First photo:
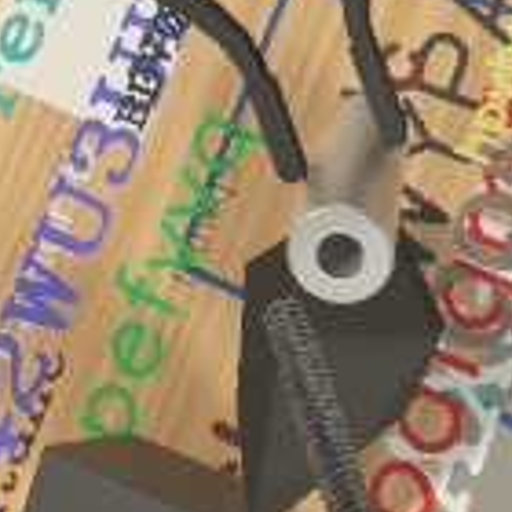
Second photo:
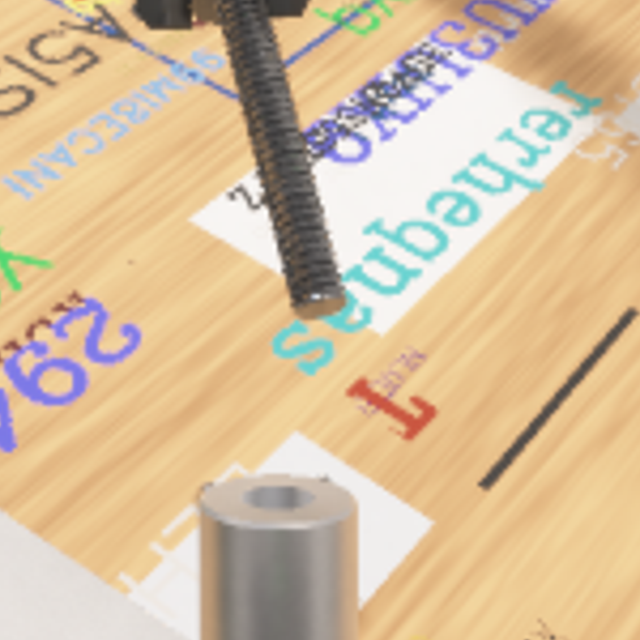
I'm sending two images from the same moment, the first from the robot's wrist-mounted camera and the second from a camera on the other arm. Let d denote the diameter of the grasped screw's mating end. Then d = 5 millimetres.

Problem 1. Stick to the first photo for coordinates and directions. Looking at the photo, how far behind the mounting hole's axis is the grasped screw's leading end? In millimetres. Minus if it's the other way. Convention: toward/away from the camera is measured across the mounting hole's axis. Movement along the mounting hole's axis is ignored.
-1.1
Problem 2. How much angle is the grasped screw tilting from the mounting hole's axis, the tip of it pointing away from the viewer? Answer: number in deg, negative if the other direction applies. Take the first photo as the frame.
-20
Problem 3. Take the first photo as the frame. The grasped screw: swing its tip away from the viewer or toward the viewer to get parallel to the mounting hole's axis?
away
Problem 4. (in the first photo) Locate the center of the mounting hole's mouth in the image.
(340, 256)
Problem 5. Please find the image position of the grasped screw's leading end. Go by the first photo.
(283, 311)
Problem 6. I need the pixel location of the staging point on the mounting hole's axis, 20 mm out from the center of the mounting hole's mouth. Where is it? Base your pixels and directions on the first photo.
(322, 342)
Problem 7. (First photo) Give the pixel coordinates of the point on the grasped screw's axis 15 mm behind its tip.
(321, 425)
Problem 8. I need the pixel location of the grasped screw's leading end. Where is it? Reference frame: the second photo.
(321, 309)
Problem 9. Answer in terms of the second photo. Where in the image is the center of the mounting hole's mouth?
(277, 497)
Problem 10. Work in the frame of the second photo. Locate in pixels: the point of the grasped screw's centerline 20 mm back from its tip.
(267, 105)
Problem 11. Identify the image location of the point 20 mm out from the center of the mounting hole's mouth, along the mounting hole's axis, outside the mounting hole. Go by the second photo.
(276, 270)
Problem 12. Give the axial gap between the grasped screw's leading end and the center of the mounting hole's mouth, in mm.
17.4
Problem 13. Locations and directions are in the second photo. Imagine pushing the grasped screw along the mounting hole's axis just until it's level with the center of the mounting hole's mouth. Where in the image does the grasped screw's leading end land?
(322, 512)
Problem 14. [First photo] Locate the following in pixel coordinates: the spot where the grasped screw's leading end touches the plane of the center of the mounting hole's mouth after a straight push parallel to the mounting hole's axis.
(302, 239)
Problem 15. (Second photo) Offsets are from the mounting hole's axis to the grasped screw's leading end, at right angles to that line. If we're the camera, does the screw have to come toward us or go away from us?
away from us
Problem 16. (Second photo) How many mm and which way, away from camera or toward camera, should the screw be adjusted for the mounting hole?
3.7 mm away from the camera.
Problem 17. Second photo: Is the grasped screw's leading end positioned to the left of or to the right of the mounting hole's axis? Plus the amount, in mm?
3.8 mm right
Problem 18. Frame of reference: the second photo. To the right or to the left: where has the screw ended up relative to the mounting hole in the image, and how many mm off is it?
To the right, 3.8 mm
